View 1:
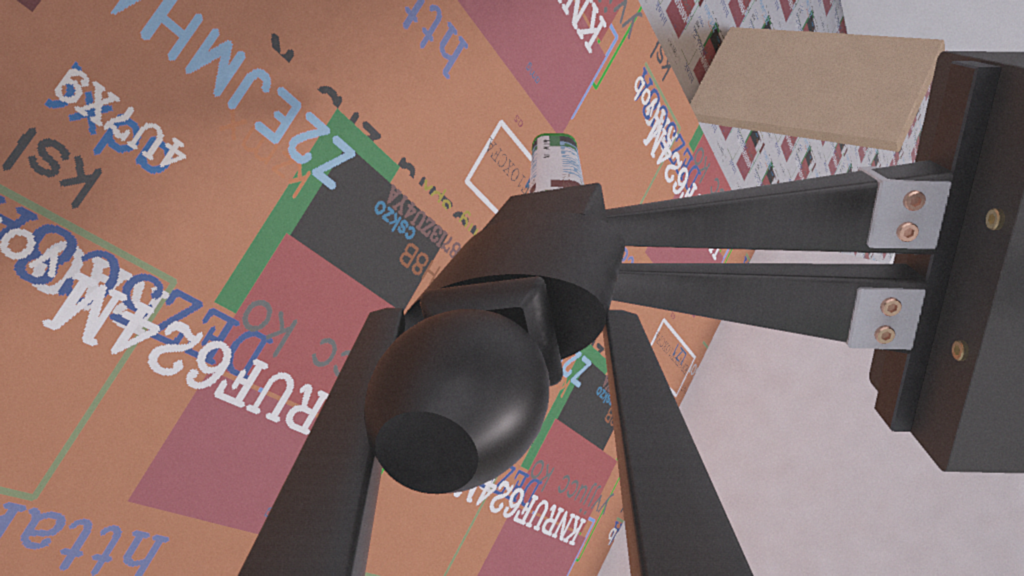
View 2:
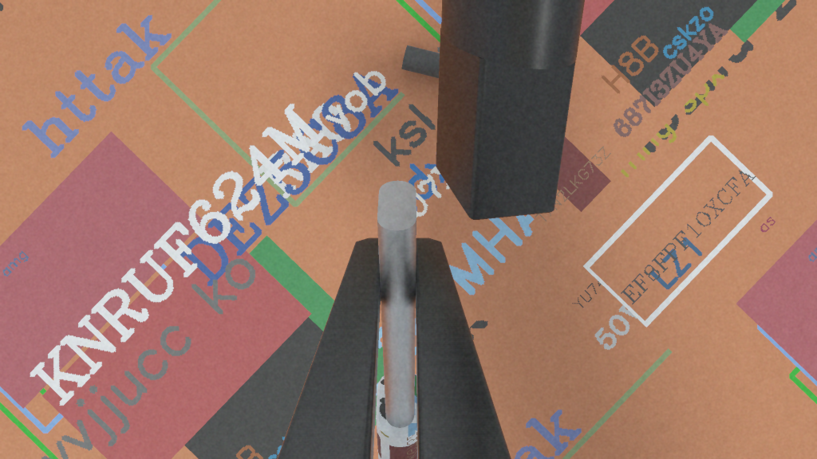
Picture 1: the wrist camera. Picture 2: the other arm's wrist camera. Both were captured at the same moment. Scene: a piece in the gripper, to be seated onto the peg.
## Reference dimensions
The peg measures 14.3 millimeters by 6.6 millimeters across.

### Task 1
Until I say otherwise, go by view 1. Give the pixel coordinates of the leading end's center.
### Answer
[559, 218]
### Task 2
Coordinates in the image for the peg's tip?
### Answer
[562, 278]
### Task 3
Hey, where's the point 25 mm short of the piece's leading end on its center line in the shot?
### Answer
[539, 254]
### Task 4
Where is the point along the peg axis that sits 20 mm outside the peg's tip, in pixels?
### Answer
[564, 313]
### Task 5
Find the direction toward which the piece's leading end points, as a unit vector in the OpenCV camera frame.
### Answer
[0.22, -0.37, 0.90]
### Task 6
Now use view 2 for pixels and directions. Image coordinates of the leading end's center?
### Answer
[490, 187]
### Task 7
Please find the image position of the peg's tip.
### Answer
[397, 204]
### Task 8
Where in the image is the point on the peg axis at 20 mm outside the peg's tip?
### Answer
[395, 100]
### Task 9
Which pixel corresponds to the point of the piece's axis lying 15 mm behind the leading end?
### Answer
[497, 103]
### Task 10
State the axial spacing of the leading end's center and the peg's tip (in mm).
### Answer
3
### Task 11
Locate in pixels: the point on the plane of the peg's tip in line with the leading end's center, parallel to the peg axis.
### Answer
[489, 200]
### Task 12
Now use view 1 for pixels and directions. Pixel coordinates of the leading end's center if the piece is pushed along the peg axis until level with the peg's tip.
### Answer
[559, 214]
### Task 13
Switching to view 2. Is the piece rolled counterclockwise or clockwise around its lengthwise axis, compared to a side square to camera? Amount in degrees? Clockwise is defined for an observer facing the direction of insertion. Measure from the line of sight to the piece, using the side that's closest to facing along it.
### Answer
21 degrees counterclockwise
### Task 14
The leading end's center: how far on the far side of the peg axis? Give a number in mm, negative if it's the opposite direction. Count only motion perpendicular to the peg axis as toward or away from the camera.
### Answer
2
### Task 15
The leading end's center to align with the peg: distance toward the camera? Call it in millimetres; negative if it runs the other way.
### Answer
2
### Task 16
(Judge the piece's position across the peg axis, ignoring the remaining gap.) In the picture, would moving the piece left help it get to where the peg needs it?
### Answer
Yes
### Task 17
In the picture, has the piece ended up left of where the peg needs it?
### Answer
No
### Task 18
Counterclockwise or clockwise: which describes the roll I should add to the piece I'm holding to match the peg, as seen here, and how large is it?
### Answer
Clockwise, 13°.
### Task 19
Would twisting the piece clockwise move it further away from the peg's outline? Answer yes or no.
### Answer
No
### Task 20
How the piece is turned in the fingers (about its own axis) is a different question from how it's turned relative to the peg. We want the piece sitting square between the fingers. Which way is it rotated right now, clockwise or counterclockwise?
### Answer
Right now it's rotated counterclockwise, by 13°.
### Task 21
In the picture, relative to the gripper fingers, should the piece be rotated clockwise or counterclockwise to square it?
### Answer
It should be rotated clockwise.
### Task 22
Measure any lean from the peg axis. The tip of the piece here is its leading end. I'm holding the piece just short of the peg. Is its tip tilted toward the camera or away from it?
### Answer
Toward the camera.
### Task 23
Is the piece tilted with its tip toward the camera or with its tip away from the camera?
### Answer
It's tilted 11° with its tip toward the camera.
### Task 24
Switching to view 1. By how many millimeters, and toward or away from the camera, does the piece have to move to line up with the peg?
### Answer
16 mm away from the camera.
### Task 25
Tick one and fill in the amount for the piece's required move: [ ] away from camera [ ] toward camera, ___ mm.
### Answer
Away from camera, 16 mm
